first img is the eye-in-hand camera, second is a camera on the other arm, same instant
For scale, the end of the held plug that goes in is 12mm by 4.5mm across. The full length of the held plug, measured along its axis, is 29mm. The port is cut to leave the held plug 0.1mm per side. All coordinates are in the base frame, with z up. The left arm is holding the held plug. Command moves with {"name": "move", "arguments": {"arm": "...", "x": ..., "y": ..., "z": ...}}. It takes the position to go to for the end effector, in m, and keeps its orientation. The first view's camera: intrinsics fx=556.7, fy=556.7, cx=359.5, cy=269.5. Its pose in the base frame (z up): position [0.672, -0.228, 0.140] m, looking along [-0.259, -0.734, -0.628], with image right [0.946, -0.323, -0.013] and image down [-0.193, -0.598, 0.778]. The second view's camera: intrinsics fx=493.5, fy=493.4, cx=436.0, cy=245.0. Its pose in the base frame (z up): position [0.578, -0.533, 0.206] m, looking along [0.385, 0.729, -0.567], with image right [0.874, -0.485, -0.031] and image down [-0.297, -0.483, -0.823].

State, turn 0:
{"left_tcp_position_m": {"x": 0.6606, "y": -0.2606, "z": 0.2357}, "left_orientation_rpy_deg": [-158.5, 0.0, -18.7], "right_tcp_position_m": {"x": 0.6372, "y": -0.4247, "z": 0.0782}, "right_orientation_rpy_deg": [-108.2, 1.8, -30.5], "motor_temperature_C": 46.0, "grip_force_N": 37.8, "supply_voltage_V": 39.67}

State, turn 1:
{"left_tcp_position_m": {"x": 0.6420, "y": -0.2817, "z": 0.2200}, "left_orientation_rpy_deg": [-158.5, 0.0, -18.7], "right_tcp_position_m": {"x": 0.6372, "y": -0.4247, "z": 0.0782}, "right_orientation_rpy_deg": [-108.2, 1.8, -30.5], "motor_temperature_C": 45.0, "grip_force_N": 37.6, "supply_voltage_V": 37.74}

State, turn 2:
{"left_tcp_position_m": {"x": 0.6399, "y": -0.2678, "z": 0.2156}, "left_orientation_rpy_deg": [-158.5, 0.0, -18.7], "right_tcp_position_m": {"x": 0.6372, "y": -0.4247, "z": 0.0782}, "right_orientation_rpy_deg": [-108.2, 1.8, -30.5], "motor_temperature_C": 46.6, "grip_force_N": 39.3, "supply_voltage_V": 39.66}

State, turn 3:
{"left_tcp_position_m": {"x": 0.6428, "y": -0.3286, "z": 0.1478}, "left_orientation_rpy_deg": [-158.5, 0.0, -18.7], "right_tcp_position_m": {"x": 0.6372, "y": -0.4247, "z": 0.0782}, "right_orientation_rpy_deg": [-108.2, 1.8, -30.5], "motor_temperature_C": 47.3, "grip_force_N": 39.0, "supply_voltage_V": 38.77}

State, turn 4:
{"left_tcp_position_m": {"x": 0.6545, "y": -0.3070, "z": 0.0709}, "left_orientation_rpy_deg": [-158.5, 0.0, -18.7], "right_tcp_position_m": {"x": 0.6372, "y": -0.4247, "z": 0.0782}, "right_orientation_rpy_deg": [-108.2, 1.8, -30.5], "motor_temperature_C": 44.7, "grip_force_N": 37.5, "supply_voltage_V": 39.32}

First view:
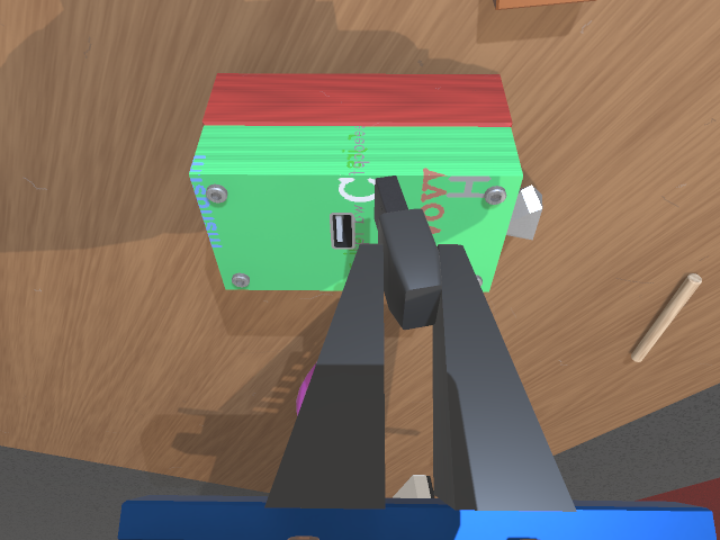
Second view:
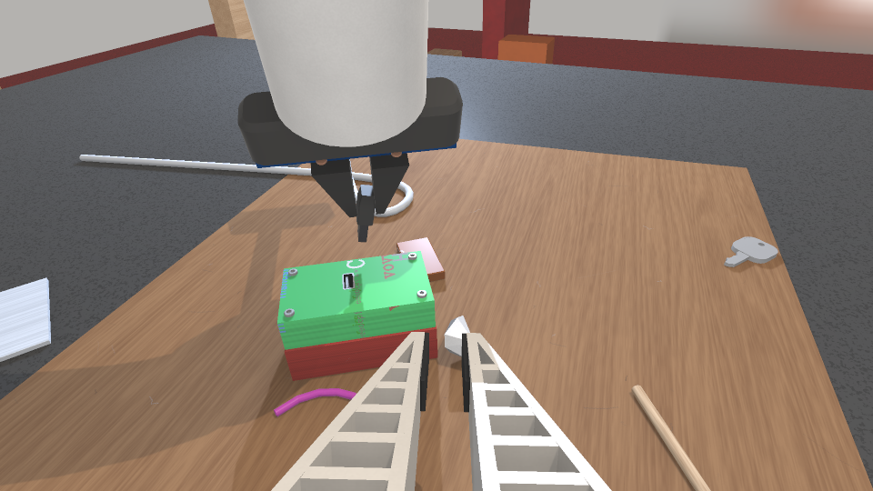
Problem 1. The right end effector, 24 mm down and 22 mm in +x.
{"name": "move", "arguments": {"arm": "right", "x": 0.6592, "y": -0.4247, "z": 0.0542}}
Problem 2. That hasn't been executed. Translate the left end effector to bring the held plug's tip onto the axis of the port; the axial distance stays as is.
{"name": "move", "arguments": {"arm": "left", "x": 0.6376, "y": -0.3261, "z": 0.0709}}
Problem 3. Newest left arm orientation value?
[-158.5, 0.0, -18.7]
